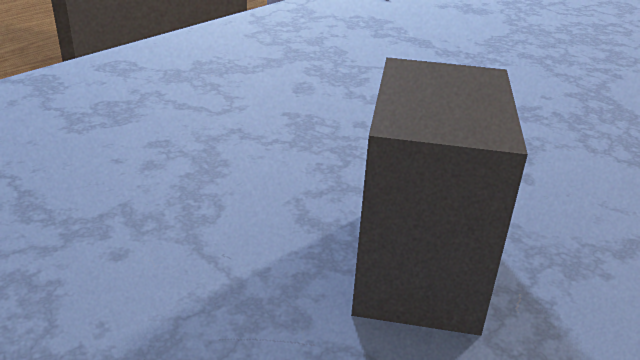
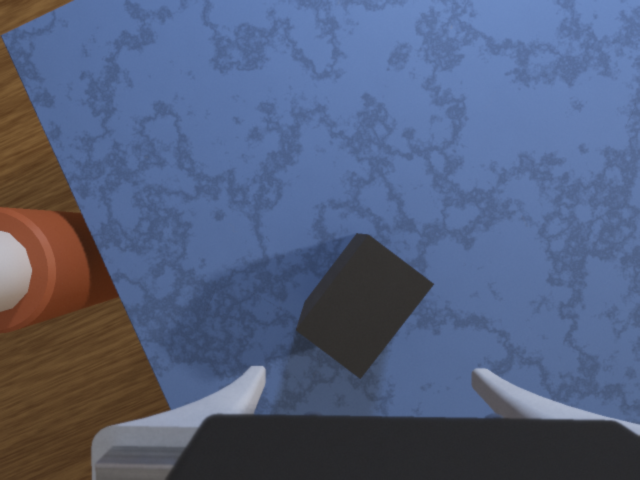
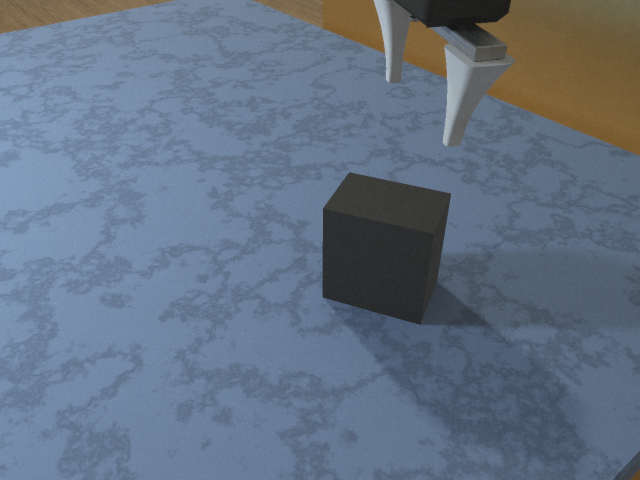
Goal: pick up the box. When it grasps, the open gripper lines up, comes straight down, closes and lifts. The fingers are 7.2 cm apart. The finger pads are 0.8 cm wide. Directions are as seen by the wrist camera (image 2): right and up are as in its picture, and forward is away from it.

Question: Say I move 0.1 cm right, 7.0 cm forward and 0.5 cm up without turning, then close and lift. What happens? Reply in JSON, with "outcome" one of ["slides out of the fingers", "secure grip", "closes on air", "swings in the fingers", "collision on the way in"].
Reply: {"outcome": "secure grip"}

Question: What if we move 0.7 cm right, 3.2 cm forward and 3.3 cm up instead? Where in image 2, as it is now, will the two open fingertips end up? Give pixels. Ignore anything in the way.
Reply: [293, 272] and [453, 273]

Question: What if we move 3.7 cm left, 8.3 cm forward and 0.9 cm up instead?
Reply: [227, 303] and [345, 304]
